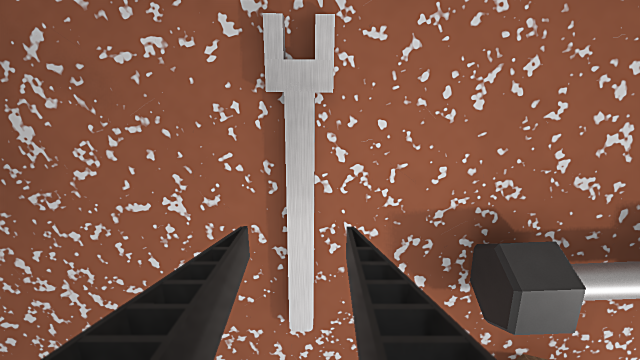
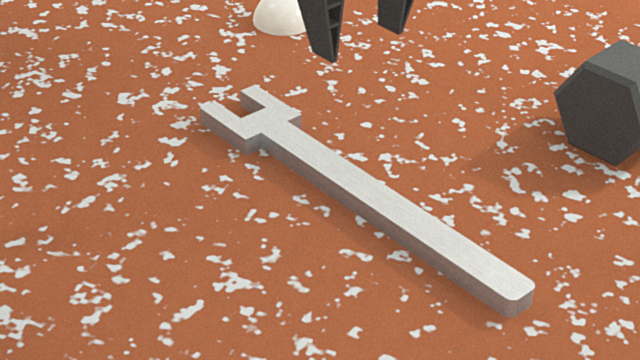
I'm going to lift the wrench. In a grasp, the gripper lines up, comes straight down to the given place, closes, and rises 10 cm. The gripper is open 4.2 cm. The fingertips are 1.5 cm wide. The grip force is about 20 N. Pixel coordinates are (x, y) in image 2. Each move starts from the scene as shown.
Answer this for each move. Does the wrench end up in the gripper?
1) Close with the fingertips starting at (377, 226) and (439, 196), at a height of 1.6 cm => No.
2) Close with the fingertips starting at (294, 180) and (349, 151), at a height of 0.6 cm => Yes.
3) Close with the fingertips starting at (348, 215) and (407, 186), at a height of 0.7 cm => Yes.
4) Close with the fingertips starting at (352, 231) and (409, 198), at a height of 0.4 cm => Yes.
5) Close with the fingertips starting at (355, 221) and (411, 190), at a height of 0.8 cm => Yes.
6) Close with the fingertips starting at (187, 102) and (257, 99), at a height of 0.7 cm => No.
